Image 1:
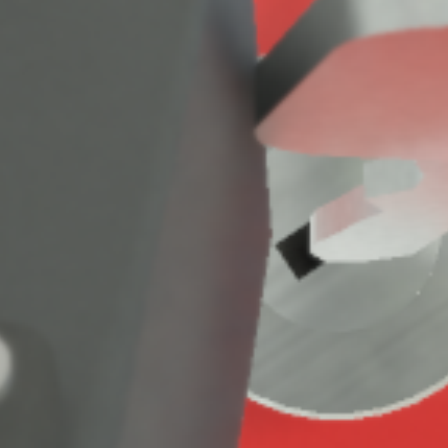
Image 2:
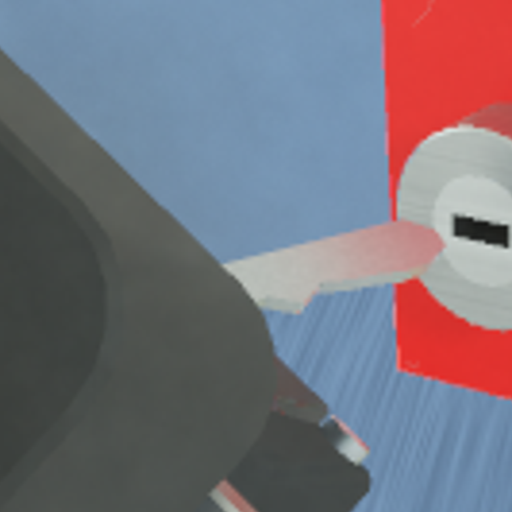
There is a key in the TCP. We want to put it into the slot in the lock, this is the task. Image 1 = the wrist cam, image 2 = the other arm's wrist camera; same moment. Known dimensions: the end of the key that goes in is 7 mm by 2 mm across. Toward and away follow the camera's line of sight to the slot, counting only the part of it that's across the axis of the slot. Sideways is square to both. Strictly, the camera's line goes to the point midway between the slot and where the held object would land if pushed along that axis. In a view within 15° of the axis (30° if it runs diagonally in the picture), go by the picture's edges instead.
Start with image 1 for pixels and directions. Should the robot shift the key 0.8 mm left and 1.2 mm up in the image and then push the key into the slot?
No. Swing the key's tail end 17° left and 8° down in the image, pivoting on its tip. Turn it 34° counterclockwise, as seen from its tail end. Then make that move, and slide it straight in.
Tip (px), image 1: (341, 245)
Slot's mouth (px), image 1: (337, 228)
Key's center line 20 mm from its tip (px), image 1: (428, 182)
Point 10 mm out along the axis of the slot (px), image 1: (325, 224)
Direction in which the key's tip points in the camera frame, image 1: [-0.31, 0.22, 0.92]
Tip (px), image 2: (438, 243)
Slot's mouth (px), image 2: (481, 231)
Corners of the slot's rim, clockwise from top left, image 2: (452, 213), (510, 225), (511, 249), (453, 236)
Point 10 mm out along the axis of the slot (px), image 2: (430, 261)
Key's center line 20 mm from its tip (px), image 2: (285, 283)
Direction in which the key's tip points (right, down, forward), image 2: [0.84, -0.23, 0.49]
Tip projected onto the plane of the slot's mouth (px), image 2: (481, 218)
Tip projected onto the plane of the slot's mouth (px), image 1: (351, 247)
